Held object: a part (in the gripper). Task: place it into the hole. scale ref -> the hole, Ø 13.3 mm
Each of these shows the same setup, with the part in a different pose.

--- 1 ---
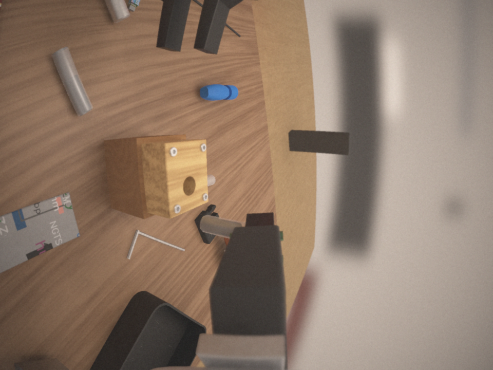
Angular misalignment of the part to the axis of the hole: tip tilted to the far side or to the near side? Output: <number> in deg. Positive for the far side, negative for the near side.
1
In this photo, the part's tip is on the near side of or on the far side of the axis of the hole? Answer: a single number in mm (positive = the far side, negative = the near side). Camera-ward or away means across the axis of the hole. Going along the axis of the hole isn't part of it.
17.7
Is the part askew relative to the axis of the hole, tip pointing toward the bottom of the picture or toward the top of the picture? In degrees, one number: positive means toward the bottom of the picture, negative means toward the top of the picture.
1
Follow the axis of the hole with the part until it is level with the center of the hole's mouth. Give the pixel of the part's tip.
(198, 221)
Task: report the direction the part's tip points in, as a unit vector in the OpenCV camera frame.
[-0.88, -0.09, 0.47]

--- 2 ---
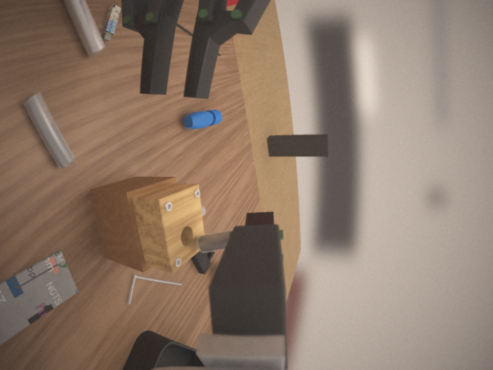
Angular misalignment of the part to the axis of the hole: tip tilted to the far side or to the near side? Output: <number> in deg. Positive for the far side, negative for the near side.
-6
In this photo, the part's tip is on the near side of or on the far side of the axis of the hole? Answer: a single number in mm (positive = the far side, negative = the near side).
10.6
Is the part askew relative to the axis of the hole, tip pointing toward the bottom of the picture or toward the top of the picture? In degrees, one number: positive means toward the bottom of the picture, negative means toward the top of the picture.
16
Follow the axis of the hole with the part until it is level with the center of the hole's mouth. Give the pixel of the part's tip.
(194, 242)
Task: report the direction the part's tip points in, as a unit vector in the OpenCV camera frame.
[-0.96, 0.21, 0.20]

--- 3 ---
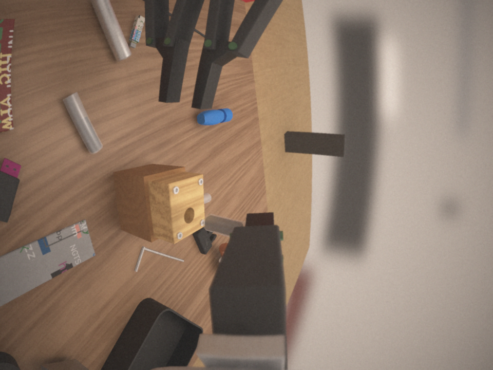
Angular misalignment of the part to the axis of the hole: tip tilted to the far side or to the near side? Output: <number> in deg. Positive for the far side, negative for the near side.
8
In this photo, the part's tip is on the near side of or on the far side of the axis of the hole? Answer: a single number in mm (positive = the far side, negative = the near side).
-5.1
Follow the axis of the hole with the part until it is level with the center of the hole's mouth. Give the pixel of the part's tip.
(185, 216)
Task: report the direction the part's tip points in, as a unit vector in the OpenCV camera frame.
[-0.82, -0.10, 0.56]

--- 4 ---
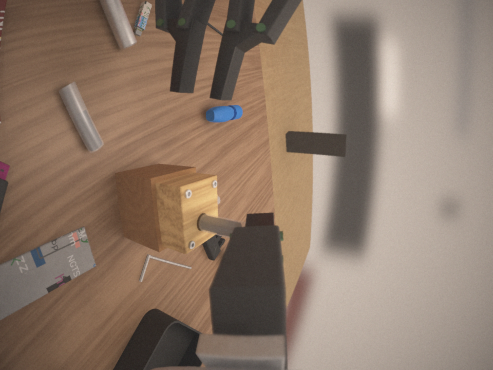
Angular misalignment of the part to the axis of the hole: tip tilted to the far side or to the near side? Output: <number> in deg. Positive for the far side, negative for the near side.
0
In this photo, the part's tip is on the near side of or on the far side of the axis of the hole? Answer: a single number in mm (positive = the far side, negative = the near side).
0.0
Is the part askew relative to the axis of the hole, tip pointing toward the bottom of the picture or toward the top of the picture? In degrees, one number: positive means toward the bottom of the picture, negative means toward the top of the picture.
0
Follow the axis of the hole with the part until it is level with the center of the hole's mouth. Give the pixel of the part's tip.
(202, 222)
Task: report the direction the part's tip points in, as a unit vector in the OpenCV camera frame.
[-0.90, -0.12, 0.43]

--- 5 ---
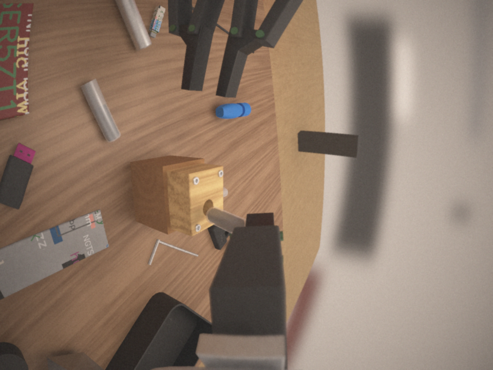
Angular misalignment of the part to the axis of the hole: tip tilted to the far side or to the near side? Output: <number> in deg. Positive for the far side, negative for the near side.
9
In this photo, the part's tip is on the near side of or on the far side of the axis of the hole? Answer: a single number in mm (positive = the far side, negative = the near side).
-5.8
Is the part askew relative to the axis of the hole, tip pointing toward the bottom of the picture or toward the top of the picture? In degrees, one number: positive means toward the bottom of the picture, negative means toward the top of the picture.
-7
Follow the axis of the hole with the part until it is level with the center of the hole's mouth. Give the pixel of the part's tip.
(202, 211)
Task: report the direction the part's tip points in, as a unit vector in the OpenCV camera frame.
[-0.76, -0.22, 0.61]

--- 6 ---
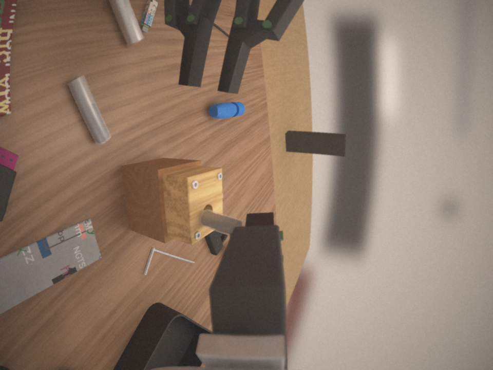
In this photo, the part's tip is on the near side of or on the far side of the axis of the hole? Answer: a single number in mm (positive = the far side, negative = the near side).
-4.3
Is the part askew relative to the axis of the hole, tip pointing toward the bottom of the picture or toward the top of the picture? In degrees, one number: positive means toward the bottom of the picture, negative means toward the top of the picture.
-5
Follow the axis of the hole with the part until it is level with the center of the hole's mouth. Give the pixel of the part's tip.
(203, 217)
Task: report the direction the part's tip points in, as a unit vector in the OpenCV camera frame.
[-0.88, -0.20, 0.43]
